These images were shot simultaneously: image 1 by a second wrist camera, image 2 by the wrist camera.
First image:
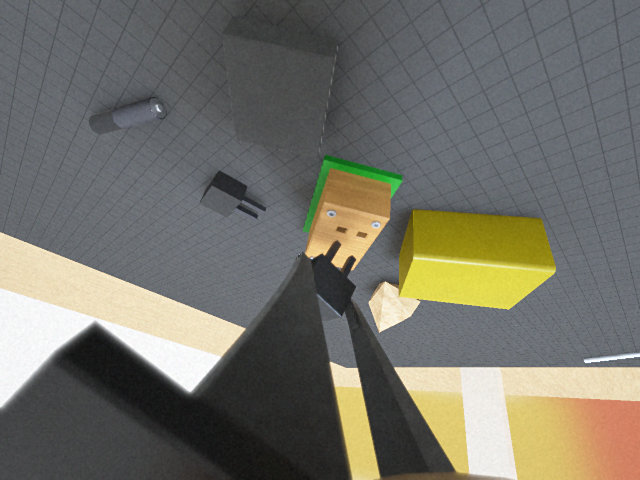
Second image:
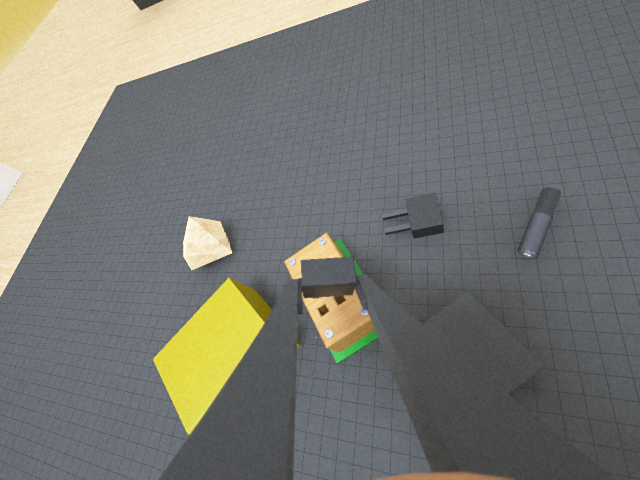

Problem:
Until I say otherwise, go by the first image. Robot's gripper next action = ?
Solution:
Tilt the held object's tail end 17° right and 14° away from the camera, pivoting on its tip. Turn it 24° counterclockwise, as seen from its tail end. Shift the held object 3 mm right and 1 mm towards the camera. Then push it straight in.
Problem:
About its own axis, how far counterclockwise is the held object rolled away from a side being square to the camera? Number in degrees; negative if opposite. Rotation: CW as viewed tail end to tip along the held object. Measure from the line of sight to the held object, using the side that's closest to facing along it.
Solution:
-22
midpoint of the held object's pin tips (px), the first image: (344, 250)
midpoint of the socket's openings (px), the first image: (351, 233)
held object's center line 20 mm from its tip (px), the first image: (330, 276)
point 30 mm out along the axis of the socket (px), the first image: (345, 281)
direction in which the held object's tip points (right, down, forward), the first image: [0.43, -0.62, 0.66]
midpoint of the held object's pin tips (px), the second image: (326, 294)
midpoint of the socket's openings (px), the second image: (331, 304)
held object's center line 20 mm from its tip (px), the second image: (327, 283)
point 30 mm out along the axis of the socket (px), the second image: (312, 290)
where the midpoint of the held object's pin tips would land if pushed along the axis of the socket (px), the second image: (332, 299)
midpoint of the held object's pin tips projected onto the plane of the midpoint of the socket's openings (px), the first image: (346, 234)
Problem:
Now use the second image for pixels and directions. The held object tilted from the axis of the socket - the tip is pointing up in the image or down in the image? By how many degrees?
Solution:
1° down
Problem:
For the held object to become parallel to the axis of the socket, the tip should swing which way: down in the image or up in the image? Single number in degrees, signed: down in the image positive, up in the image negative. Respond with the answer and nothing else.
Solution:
-1
